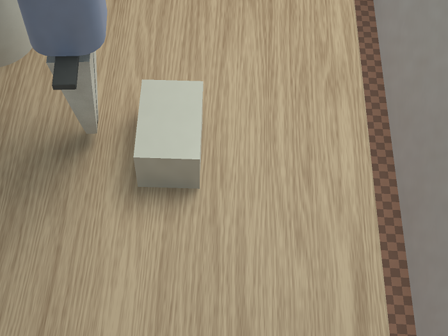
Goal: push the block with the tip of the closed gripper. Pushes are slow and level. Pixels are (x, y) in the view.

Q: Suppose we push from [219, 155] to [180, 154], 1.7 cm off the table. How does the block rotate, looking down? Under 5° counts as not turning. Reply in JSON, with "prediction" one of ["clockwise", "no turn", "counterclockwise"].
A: {"prediction": "clockwise"}

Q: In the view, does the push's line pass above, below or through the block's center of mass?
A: Below it

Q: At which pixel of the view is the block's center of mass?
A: [170, 133]

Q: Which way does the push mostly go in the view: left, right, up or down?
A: left
